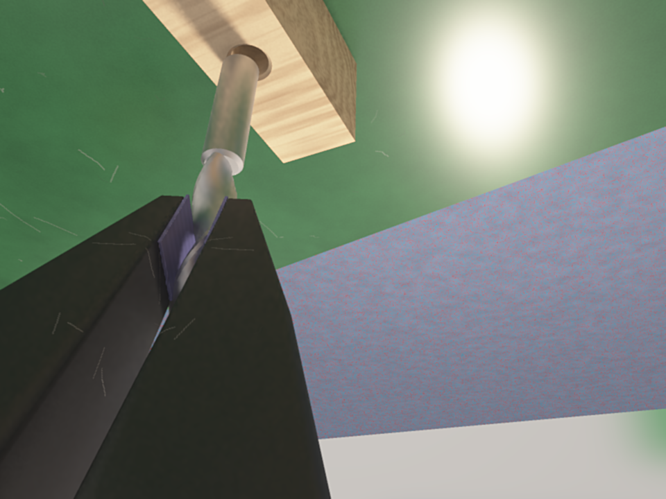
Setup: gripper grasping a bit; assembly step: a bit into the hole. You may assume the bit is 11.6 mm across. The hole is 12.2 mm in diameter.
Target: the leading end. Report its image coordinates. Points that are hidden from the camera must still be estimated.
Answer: [241, 67]
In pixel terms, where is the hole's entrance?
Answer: [249, 63]
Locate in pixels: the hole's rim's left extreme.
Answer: [230, 58]
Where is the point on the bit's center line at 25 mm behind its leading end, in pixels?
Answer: [229, 125]
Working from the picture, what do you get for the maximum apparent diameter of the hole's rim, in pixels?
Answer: 40
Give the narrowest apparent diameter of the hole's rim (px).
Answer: 30
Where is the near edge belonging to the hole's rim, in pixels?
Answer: [252, 47]
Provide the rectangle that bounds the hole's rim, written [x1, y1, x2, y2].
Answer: [230, 46, 268, 78]
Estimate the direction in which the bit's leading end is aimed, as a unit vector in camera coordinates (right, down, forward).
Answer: [0.04, -0.87, 0.50]
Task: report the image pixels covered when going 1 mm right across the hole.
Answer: 3.3
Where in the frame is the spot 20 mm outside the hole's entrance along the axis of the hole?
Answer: [240, 108]
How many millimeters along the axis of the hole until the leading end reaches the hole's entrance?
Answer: 2.1 mm
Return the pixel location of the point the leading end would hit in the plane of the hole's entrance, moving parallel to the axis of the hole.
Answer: [241, 62]
